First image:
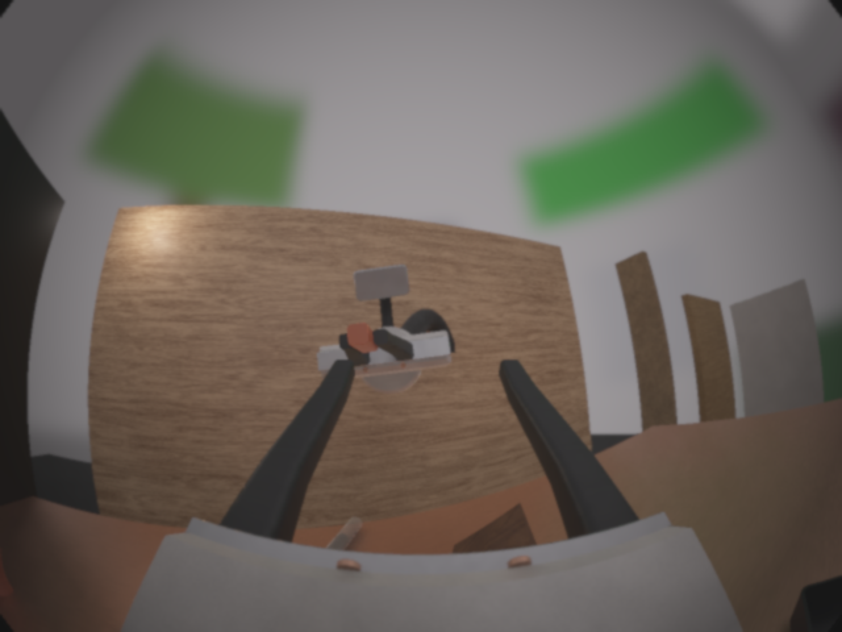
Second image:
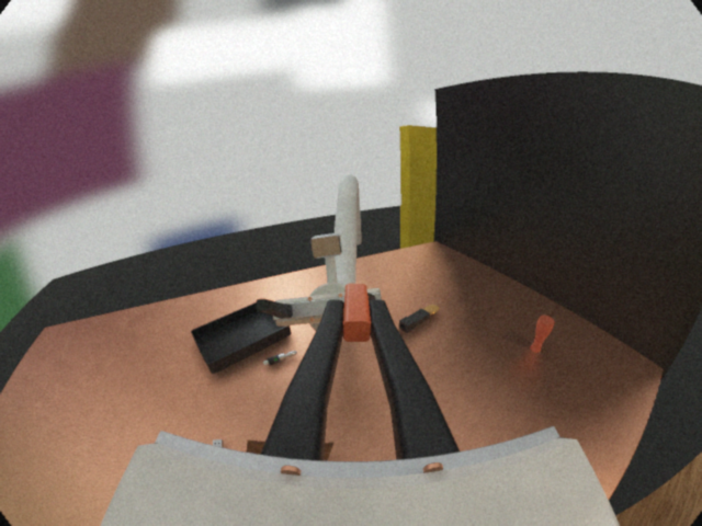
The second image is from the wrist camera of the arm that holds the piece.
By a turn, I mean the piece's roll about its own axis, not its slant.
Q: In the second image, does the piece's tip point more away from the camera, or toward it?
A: away
